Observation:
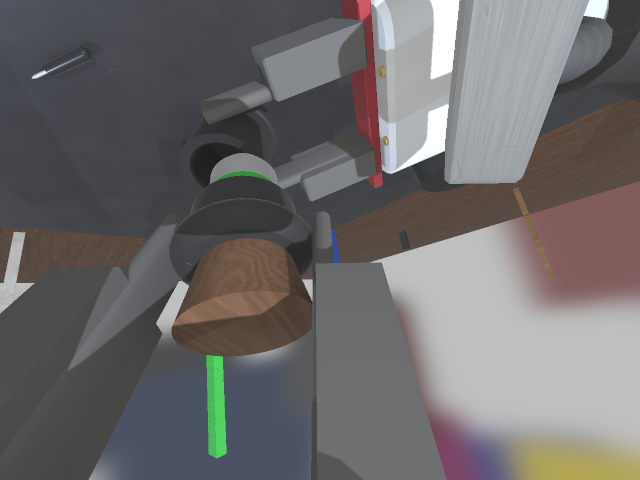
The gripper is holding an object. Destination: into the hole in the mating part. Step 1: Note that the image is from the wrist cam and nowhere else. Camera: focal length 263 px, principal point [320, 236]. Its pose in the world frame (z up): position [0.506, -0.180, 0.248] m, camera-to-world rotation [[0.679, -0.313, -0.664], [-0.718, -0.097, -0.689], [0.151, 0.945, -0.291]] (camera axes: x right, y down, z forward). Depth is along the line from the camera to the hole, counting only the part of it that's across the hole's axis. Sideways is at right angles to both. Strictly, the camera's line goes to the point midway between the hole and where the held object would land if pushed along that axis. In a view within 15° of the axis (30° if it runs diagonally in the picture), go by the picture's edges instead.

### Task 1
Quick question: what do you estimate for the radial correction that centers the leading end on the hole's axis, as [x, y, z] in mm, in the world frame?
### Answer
[-7.0, 7.0, -1.2]

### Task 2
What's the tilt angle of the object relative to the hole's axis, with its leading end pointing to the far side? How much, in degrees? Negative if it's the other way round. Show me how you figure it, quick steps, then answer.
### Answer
Leading end at [244, 175]
50 mm back along its center line: [247, 257]
If it were straight, that would be at [220, 260]
The difference has a component of 8.1 px to the near side
At about 1.73 px/mm, that's 8.1 / 1.73 = 4.7 mm
Its rear end leans asin(4.7 / 50) = 5° that way, so its leading end points to the far side
So: 5

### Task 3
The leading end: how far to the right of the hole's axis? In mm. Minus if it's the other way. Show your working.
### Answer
Leading end at [244, 175], hole at [225, 173]
Gap along the axis ≈ 2.5 mm
Pushed straight in, it lands at [245, 172]
Its miss has a component of 19.3 px right
Scale that way ≈ 2.24 px/mm
Offset = 19.3 / 2.24 = 8.6 mm
So: 8.6

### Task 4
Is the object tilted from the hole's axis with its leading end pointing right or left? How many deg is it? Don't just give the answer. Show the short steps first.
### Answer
Leading end at [244, 175]
50 mm back along its center line: [247, 257]
If it were straight, that would be at [220, 260]
The difference has a component of 24.4 px right
At about 3.0 px/mm, that's 24.4 / 3.0 = 8.1 mm
Its rear end leans asin(8.1 / 50) = 9° that way, so its leading end points left
So: Left, 9°

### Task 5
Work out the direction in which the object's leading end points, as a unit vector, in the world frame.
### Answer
[-0.35, -0.24, -0.91]

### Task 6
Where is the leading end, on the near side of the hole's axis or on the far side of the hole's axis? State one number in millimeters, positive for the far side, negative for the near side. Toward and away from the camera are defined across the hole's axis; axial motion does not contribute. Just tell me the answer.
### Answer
-5.0

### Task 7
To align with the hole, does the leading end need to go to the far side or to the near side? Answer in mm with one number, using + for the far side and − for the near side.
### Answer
5.0
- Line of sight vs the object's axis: 34°
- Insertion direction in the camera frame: [-0.02, -0.74, 0.67]
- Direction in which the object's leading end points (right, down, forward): [-0.21, -0.72, 0.66]
